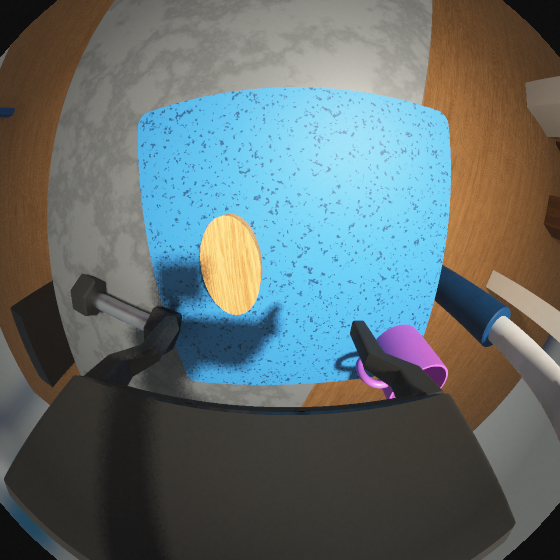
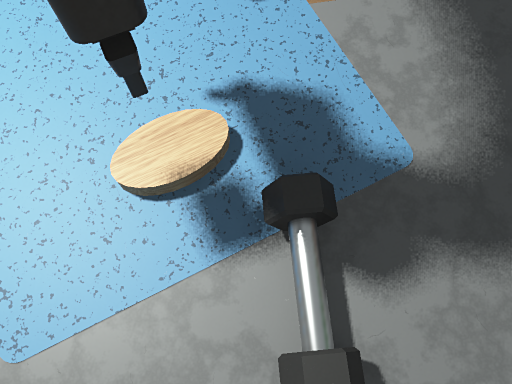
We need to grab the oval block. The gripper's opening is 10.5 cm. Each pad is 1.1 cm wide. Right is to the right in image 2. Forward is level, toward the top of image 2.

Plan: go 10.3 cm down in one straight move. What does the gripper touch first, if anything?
Nothing
